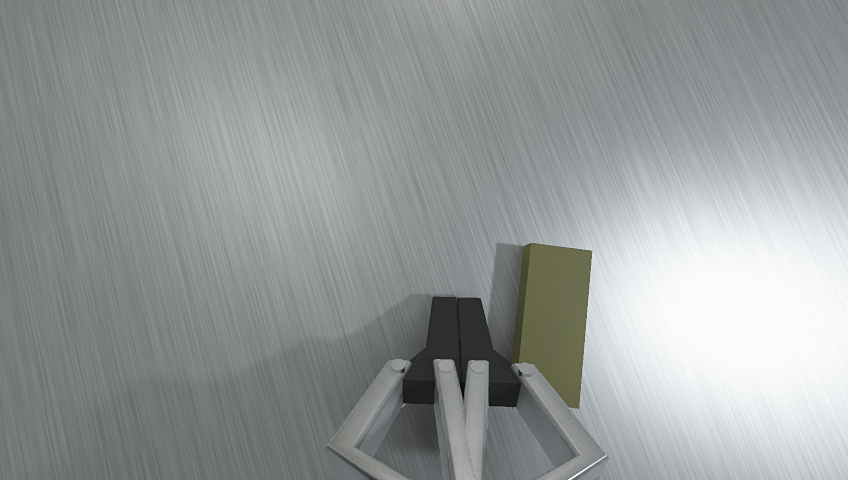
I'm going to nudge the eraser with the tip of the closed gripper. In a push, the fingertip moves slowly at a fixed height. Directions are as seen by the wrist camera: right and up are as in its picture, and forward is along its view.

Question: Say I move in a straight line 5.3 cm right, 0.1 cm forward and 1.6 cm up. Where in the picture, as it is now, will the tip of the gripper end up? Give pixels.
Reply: [584, 268]

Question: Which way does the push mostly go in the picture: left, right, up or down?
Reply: right

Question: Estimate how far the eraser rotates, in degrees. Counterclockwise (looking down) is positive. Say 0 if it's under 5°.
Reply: -26

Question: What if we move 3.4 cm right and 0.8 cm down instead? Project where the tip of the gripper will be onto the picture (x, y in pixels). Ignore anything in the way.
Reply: [540, 328]
